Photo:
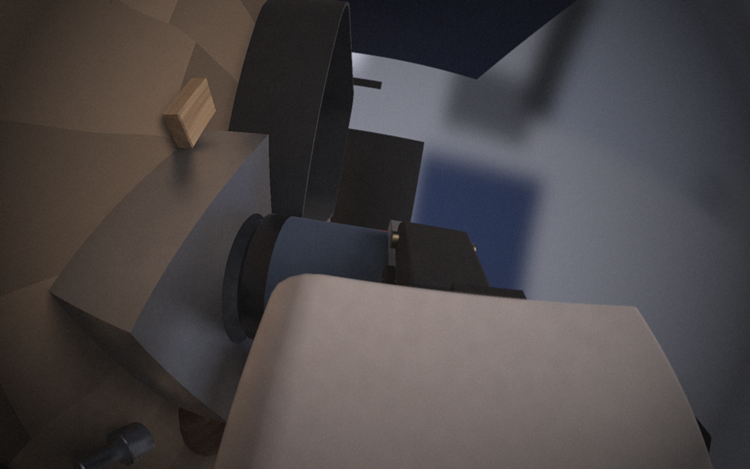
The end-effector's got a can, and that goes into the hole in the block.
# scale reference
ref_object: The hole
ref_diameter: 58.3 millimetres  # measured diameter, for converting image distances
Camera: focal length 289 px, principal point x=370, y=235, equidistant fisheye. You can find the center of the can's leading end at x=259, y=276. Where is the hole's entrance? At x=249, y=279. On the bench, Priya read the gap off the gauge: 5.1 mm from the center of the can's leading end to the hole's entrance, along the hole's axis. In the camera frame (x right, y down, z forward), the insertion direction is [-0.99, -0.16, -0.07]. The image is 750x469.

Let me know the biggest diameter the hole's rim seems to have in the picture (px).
132
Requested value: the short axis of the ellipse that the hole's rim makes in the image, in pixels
42
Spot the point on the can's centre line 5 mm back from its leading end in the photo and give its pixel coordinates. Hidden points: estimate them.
x=270, y=278
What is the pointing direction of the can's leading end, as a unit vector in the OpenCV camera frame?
[-0.99, -0.15, -0.06]
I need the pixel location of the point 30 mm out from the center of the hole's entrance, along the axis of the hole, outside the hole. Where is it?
x=315, y=291
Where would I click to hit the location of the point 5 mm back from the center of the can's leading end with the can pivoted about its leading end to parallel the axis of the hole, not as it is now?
x=270, y=278
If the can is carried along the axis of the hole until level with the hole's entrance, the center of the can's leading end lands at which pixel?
x=249, y=274
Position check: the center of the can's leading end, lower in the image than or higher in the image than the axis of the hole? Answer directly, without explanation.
Higher
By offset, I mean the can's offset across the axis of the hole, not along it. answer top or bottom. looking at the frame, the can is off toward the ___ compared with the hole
top
